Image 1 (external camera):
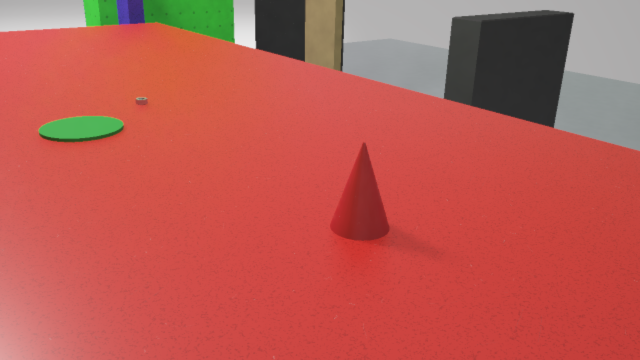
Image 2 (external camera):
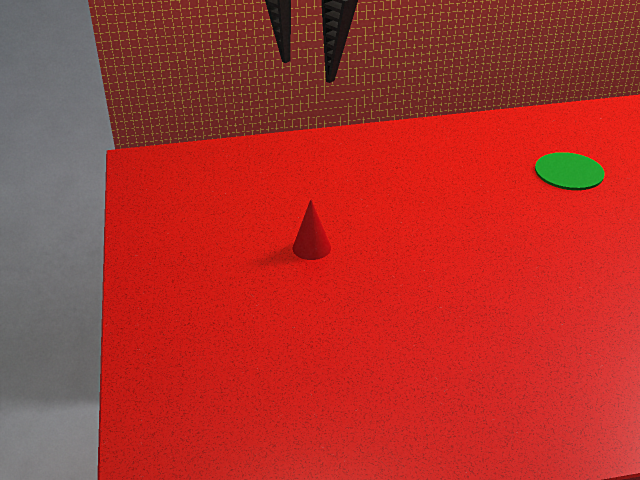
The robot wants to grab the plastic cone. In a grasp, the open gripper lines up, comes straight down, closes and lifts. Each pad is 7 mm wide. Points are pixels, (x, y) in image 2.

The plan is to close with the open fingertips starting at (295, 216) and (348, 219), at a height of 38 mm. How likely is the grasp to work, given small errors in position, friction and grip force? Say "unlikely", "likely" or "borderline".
borderline
